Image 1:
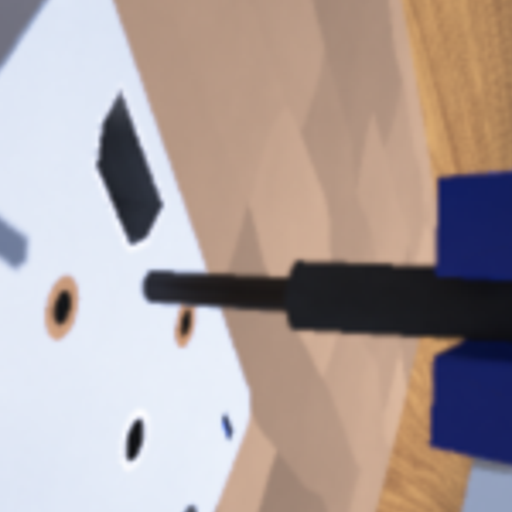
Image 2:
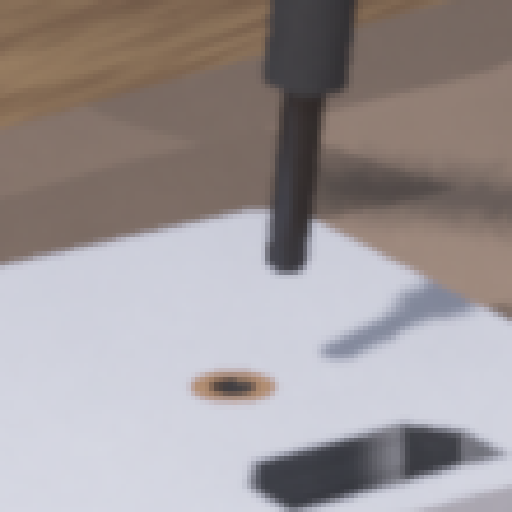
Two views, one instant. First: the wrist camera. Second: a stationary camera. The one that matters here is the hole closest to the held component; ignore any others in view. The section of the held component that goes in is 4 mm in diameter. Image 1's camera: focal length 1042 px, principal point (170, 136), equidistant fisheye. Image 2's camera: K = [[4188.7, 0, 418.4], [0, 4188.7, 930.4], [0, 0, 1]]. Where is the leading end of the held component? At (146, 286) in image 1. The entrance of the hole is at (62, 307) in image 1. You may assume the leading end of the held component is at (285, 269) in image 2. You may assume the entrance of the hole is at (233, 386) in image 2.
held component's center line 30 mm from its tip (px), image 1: (404, 300)
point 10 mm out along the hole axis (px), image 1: (135, 322)
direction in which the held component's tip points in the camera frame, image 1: [-0.91, 0.00, 0.42]
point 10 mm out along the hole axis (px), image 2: (232, 285)
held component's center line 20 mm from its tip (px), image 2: (307, 59)
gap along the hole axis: 11.5 mm
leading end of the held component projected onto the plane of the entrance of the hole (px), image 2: (285, 386)
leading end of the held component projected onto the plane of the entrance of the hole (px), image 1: (60, 270)
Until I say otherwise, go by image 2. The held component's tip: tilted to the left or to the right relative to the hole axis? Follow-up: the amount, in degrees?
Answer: left, 5°
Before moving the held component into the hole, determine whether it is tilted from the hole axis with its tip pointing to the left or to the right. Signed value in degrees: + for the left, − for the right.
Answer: 5
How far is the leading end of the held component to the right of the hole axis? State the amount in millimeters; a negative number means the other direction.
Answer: 4.8
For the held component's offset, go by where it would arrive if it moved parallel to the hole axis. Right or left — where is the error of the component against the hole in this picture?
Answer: Right
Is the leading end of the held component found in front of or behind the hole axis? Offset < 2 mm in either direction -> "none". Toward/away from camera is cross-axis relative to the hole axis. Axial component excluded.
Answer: none
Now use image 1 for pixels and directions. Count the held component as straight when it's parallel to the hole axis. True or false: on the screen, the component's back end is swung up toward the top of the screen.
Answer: True
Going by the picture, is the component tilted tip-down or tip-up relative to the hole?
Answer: tip-down
